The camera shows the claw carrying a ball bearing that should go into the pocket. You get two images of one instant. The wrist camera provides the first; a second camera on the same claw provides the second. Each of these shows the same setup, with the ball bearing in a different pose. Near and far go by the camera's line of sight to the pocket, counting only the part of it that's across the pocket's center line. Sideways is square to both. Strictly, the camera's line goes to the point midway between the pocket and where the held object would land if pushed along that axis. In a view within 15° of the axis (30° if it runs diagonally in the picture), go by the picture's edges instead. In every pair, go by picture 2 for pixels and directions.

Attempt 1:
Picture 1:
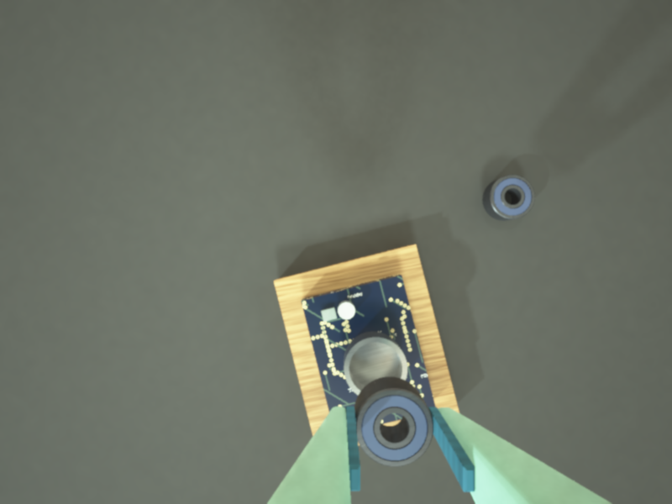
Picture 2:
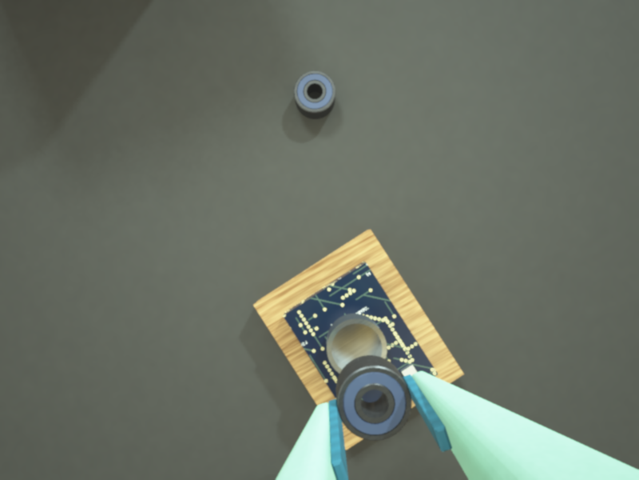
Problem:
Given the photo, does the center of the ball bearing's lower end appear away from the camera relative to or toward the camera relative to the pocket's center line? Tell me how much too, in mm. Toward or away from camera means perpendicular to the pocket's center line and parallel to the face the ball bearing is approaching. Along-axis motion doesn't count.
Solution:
0.0 mm

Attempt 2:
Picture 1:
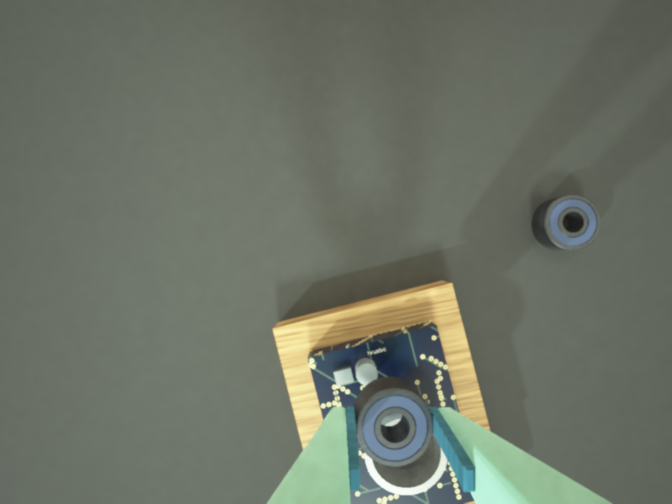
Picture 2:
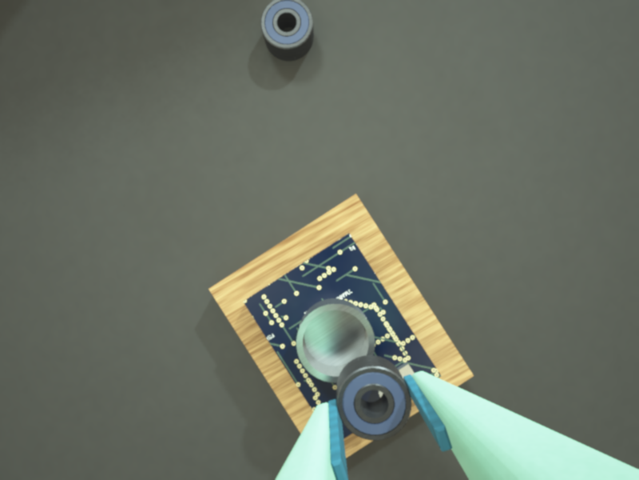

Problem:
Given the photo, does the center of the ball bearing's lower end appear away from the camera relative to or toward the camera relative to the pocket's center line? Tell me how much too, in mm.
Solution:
11.8 mm away

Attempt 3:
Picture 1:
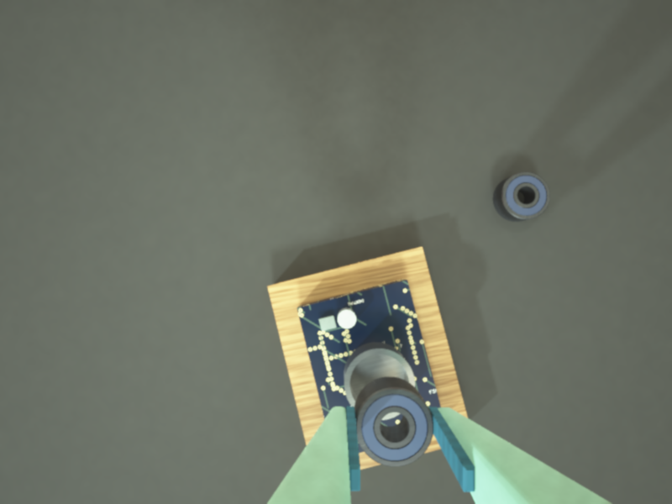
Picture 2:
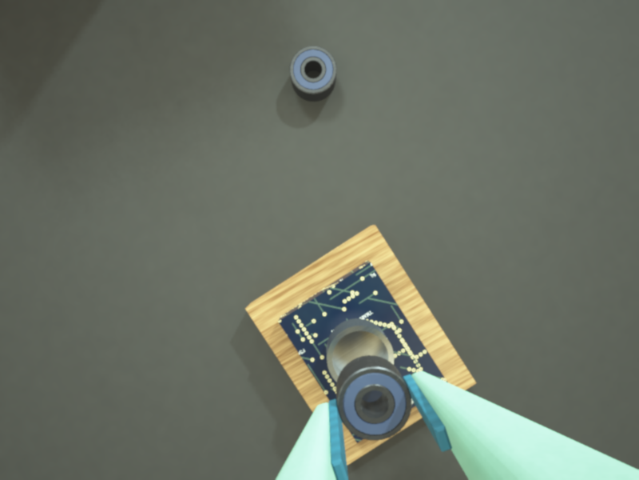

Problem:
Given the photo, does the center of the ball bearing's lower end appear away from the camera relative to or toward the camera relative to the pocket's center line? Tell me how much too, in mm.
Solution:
0.1 mm away

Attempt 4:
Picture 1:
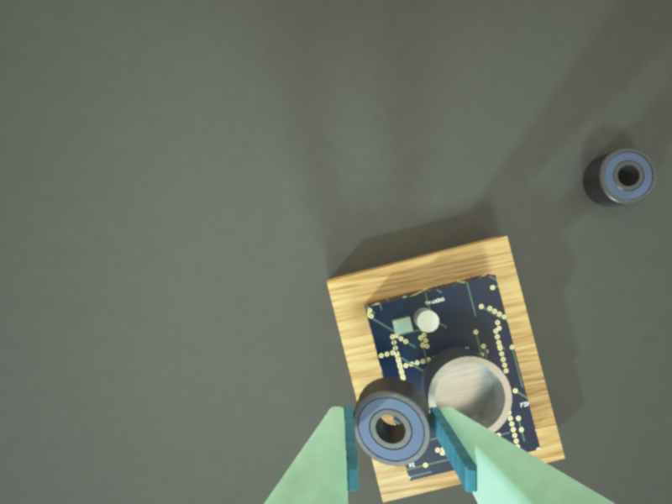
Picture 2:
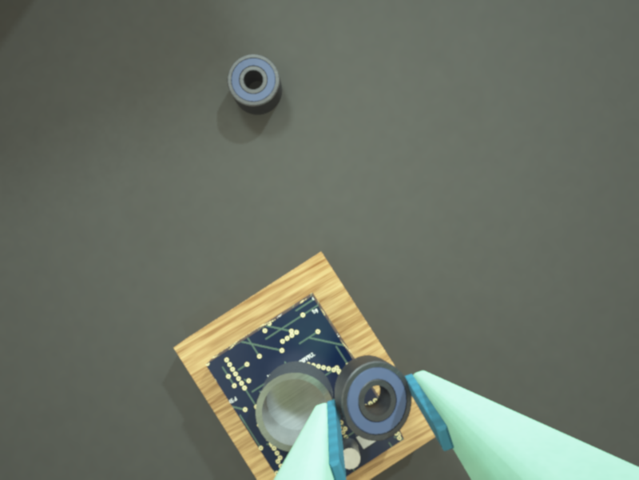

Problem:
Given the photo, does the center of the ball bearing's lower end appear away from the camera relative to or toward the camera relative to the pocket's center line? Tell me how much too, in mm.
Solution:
6.6 mm toward

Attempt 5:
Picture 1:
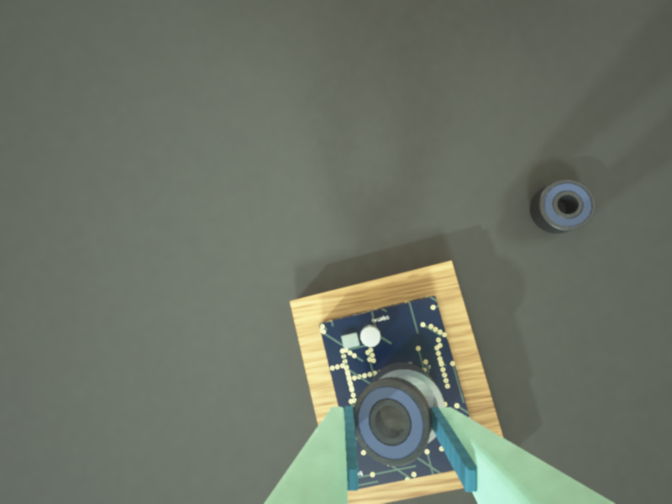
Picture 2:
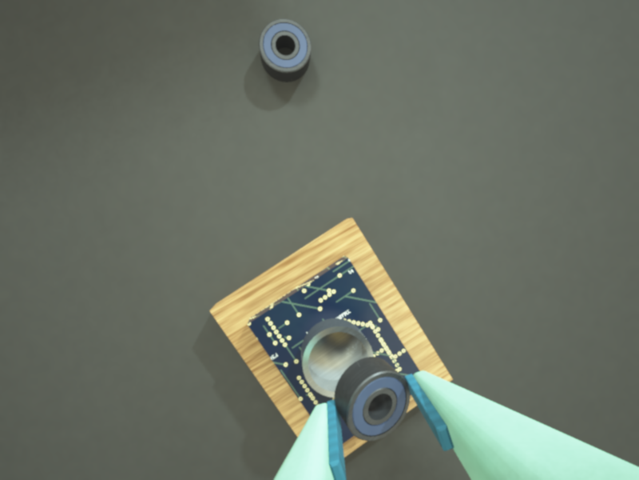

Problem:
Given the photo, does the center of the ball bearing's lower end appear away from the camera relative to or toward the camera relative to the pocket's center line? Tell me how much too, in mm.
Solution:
3.4 mm away
